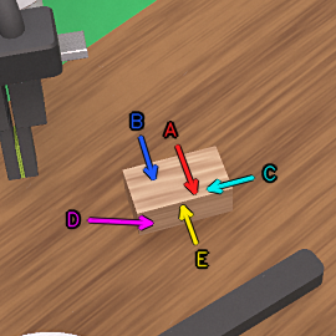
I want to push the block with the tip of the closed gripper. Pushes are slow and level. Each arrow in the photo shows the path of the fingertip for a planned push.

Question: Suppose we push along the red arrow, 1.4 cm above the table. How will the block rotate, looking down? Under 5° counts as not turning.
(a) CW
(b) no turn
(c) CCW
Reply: a

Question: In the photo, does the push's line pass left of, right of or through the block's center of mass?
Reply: Right of it

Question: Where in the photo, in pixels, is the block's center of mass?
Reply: (177, 190)

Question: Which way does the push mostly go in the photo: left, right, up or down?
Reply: down

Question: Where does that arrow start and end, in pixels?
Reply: From (177, 146) to (194, 191)
